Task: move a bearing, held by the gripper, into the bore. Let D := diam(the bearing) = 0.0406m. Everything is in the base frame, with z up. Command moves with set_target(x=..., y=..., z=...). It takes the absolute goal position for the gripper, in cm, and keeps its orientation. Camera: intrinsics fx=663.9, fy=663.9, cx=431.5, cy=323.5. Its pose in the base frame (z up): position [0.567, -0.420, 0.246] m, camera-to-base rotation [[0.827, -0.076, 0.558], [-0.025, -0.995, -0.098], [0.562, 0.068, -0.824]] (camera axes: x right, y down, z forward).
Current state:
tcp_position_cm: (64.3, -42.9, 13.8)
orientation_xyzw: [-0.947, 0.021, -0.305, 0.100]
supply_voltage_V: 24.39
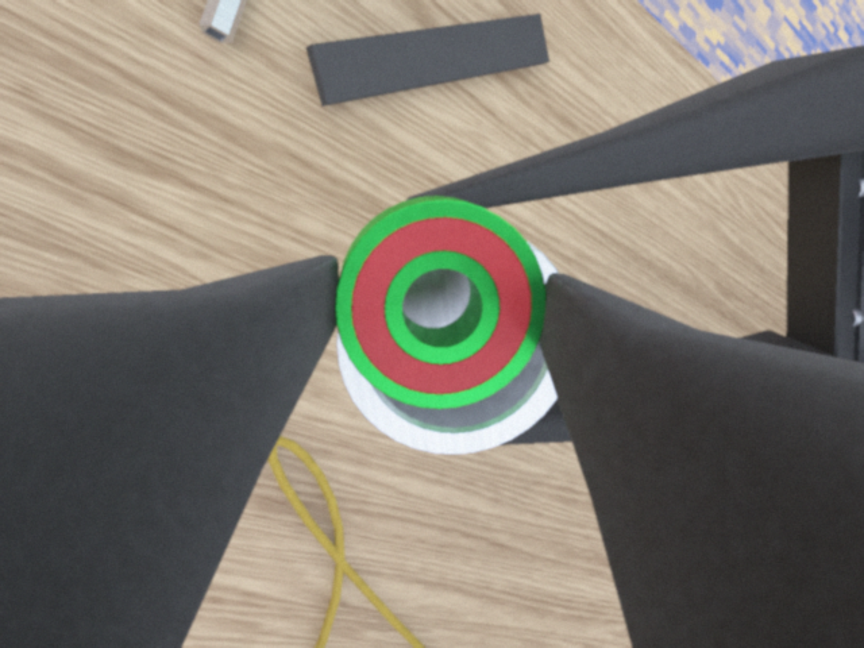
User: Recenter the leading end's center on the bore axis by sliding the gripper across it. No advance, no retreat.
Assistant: set_target(x=64.9, y=-44.1, z=13.9)
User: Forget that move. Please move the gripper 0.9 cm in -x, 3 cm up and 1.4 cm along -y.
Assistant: set_target(x=63.4, y=-44.3, z=16.8)
